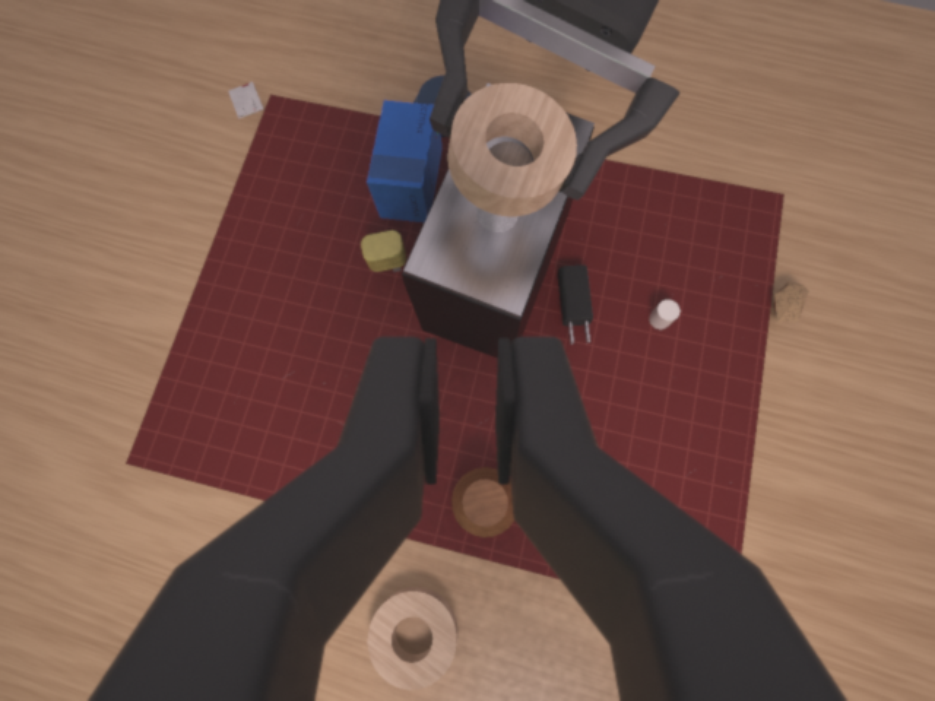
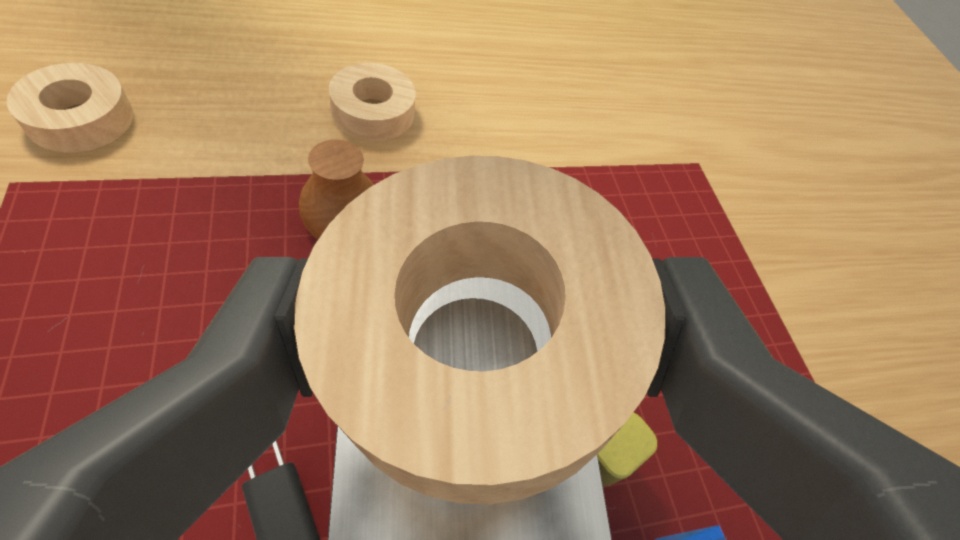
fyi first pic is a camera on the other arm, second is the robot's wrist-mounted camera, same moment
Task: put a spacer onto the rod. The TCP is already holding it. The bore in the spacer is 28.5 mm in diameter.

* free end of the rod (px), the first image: (508, 163)
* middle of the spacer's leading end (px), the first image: (506, 161)
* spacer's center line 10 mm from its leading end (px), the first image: (510, 150)
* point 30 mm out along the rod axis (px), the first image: (516, 127)
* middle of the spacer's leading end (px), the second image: (480, 338)
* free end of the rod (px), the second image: (475, 353)
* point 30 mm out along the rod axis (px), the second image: (488, 277)
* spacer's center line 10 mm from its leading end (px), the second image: (480, 316)
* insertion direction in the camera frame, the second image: [-0.07, 0.53, 0.85]
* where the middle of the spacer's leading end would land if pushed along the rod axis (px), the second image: (478, 346)
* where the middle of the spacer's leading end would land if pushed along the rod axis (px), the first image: (506, 165)
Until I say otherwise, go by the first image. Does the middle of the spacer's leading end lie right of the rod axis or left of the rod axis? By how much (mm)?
1.0 mm left
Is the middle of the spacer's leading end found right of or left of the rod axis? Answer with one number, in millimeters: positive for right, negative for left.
-1.0
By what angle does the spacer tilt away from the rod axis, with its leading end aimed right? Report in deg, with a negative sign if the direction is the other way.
-4
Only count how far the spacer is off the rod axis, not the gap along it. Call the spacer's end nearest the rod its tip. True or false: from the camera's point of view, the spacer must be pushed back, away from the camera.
True
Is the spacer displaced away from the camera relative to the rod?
No
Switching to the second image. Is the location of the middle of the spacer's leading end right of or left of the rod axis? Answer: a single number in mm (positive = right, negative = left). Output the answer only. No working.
0.4
